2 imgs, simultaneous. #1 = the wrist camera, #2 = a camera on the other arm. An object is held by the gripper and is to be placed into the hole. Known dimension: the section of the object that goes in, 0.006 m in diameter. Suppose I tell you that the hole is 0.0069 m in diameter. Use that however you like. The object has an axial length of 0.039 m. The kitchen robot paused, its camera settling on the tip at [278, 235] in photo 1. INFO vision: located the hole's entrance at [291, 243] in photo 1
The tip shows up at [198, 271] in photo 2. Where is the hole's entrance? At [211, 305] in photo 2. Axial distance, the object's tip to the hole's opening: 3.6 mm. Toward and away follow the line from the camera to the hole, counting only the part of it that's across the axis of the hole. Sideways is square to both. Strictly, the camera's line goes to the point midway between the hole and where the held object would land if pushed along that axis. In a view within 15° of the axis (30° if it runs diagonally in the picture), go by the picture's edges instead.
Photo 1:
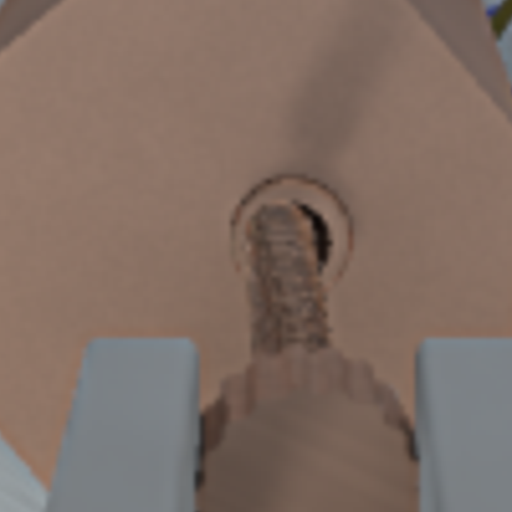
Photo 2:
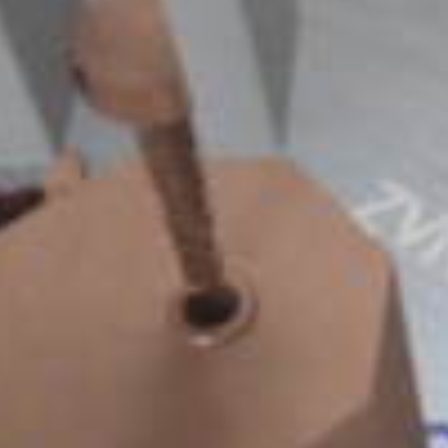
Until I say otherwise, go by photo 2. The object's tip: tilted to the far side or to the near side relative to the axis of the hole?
Far side
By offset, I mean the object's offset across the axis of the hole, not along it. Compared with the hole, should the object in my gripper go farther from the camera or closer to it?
It should go closer to the camera.
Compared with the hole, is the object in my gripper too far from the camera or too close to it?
It's too far from the camera.
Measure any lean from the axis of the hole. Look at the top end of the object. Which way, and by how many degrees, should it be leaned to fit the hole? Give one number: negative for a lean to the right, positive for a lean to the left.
+3°
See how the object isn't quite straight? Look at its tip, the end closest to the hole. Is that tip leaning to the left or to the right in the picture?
Left
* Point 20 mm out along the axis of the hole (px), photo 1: [288, 353]
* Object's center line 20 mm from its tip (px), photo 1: [291, 353]
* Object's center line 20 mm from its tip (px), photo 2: [171, 160]
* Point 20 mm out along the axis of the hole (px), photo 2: [174, 194]
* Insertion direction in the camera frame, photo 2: [0.03, 0.64, 0.77]
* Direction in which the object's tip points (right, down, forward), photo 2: [-0.03, 0.63, 0.78]
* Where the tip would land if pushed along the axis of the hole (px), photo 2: [205, 290]
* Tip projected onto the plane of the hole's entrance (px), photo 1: [278, 218]
